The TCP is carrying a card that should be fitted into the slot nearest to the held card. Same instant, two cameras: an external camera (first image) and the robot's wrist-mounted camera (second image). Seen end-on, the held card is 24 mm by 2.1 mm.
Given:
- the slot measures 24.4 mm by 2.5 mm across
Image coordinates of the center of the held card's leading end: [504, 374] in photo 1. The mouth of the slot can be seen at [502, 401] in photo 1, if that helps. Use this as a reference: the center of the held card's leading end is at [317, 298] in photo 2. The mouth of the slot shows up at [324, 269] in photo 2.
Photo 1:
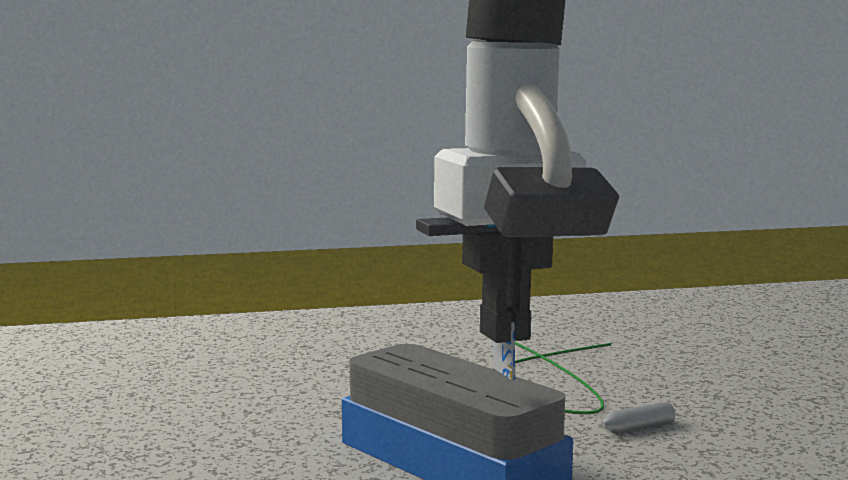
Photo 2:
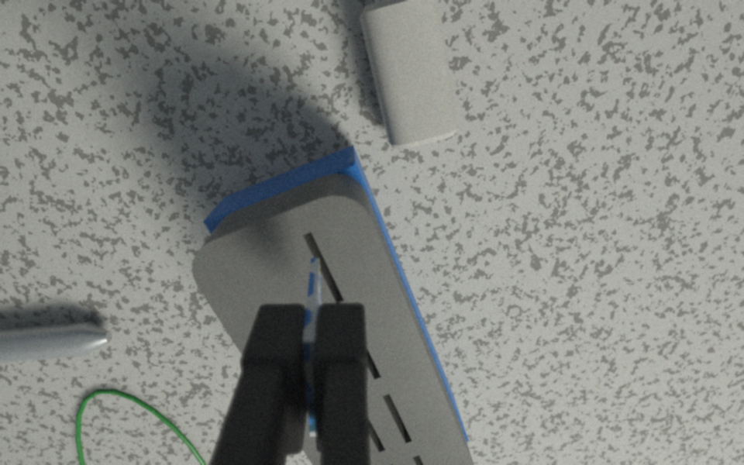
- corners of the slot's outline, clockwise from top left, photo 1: [484, 396], [487, 395], [520, 406], [517, 407]
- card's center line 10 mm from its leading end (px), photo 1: [503, 356]
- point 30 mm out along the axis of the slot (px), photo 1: [503, 349]
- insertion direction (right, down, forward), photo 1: [0.00, 0.98, 0.21]
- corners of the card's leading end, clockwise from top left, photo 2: [311, 257], [319, 257], [322, 335], [314, 336]
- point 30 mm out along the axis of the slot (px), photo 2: [318, 330]
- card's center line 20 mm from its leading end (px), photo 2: [314, 350]
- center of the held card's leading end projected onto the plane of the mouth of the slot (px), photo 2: [320, 271]
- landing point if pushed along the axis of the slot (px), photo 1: [503, 400]

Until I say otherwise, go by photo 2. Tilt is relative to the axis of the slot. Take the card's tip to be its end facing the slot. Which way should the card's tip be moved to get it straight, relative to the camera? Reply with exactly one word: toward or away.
away

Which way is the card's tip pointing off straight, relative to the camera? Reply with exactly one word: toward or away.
toward

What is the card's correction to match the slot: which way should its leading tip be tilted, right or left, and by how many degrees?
Right, 2 degrees

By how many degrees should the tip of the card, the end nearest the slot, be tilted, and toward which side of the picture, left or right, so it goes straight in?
2° to the right

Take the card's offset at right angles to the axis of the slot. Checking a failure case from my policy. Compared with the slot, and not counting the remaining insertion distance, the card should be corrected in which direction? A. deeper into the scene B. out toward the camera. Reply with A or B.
B

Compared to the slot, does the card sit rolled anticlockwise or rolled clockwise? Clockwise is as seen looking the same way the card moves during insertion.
clockwise

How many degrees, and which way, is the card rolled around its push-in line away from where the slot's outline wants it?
22° clockwise.

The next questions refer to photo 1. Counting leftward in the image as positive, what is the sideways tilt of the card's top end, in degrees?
2°

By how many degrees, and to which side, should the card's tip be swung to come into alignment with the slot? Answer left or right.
2 degrees, left
